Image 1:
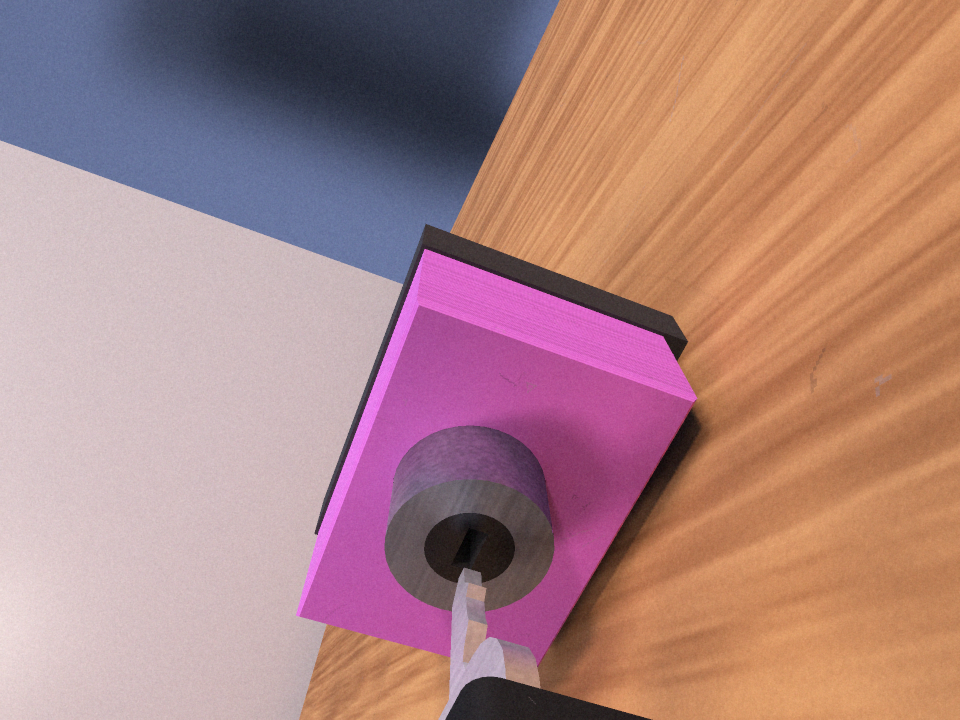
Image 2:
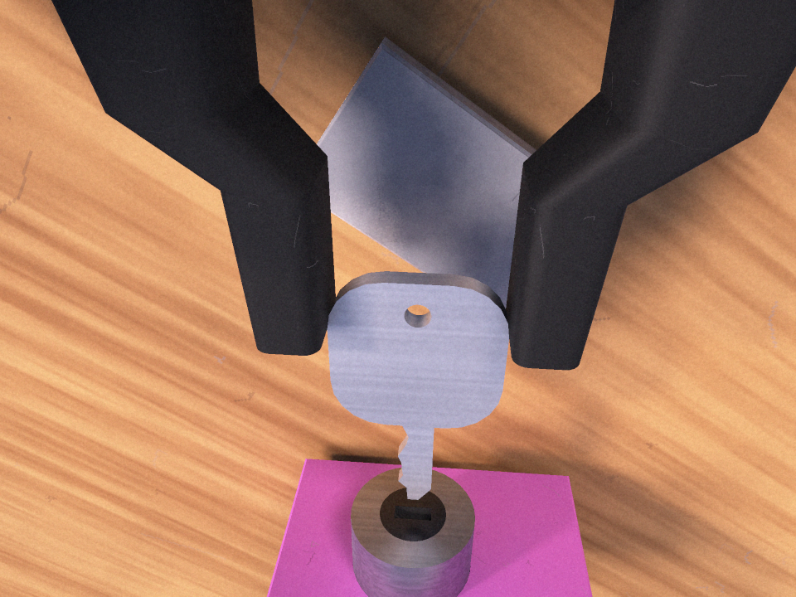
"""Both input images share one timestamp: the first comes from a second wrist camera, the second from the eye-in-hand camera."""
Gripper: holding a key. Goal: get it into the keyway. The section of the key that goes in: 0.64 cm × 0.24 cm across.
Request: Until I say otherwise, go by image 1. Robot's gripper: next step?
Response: It's lined up and straight, so push it straight in.
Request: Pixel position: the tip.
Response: (469, 575)
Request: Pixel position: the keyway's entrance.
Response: (469, 549)
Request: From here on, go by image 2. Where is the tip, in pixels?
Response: (413, 494)
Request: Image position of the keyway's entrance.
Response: (412, 513)
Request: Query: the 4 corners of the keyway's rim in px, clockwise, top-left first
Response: (395, 505), (431, 508), (430, 520), (393, 518)
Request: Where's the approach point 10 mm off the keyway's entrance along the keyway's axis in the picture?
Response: (413, 475)
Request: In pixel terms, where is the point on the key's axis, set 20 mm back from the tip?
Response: (415, 411)
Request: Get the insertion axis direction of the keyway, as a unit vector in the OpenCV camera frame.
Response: [-0.01, 0.85, 0.52]
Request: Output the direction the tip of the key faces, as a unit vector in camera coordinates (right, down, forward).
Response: [-0.01, 0.85, 0.53]
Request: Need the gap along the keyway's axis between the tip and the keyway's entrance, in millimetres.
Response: 5.1
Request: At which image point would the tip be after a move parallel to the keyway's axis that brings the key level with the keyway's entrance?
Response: (412, 513)
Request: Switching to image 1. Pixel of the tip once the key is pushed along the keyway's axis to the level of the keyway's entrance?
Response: (469, 549)
